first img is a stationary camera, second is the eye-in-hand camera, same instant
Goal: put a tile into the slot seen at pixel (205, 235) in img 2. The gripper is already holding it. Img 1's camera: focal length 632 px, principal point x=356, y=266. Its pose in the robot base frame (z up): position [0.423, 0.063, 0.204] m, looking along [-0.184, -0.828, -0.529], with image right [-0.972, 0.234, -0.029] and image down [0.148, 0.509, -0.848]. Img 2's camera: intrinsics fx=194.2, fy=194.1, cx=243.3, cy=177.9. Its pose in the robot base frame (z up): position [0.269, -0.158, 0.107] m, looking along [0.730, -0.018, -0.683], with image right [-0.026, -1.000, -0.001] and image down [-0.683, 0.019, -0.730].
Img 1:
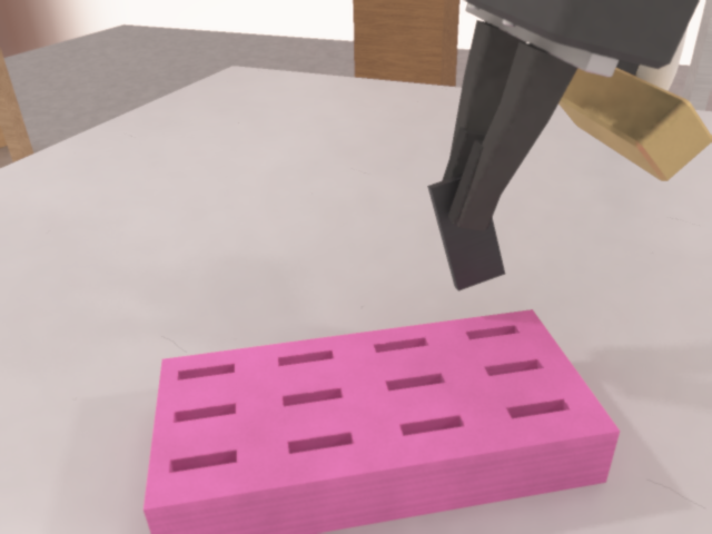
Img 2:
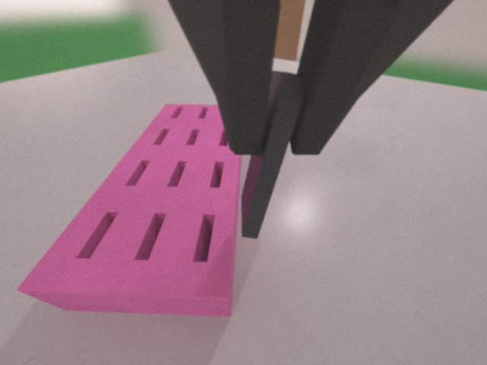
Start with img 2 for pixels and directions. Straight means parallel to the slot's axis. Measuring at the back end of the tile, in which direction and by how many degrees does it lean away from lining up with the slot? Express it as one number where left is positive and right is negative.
-13.4°
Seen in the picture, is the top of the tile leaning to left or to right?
right
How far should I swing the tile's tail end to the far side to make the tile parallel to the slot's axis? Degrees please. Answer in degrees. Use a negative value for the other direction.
-11.4
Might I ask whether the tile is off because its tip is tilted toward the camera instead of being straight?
Yes
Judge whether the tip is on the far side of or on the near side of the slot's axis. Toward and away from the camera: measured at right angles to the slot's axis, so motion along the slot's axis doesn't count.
Near side
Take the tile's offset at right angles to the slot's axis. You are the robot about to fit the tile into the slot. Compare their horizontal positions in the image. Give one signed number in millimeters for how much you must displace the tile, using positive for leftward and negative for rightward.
+18.8 mm
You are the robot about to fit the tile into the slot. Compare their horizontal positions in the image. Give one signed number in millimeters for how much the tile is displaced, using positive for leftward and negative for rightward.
-18.8 mm
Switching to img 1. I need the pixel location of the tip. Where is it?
x=479, y=280
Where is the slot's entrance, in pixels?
x=492, y=332
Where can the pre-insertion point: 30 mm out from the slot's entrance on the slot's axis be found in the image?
x=498, y=275
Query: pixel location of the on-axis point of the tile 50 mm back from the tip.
x=454, y=179
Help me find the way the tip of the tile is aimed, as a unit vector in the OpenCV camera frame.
[0.29, 0.88, 0.38]
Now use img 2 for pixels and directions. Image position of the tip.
x=248, y=215
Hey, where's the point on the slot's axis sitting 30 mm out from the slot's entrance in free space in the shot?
x=193, y=189
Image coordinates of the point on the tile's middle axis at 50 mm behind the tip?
x=286, y=75
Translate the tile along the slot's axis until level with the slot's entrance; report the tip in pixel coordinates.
x=247, y=236
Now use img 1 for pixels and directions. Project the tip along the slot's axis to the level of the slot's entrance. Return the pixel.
x=477, y=307
